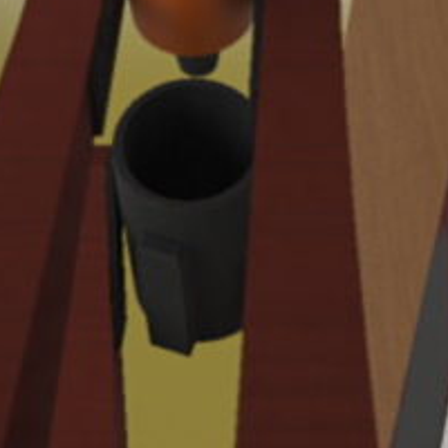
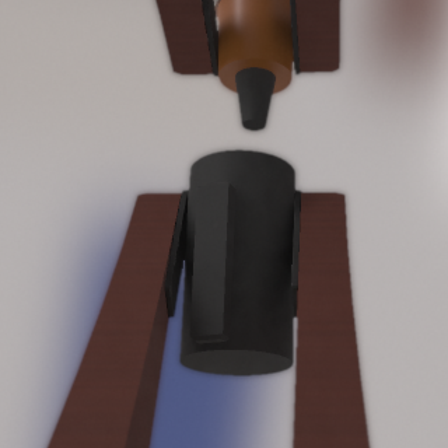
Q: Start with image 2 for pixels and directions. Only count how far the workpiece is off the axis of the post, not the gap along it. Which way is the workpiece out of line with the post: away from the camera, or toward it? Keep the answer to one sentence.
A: It is out of line toward the camera.
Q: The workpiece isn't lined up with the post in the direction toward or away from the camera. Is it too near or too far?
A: Too near
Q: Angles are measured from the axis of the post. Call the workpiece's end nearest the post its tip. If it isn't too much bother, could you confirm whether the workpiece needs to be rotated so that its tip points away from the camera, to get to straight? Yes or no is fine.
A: Yes
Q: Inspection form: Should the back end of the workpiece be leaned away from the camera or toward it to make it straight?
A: The back end should be leaned 2° toward the camera.
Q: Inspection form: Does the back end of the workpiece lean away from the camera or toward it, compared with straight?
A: The back end leans 2° away from the camera.
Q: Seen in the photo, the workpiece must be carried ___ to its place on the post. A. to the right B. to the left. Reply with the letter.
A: A
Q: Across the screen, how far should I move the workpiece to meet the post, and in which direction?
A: 1.5 mm to the right
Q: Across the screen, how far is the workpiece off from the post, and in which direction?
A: 1.5 mm to the left
